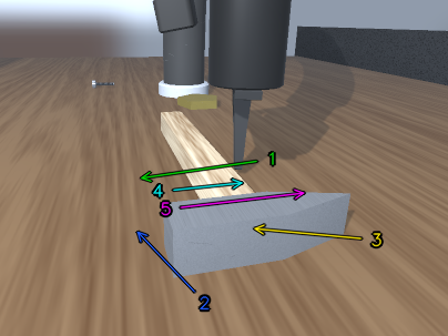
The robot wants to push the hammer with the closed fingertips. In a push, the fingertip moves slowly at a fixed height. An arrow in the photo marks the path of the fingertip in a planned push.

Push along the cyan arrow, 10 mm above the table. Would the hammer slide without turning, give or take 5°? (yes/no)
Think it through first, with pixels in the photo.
The push goes from [173, 190] to [241, 182].
In the photo, it goes mostly right.
The center of mass is at [236, 214]. Projected to the push's height, it's at [235, 219].
The push's line passes above the center of mass.
Pushing right, above the center of mass, turns it clockwise.
Answer: no
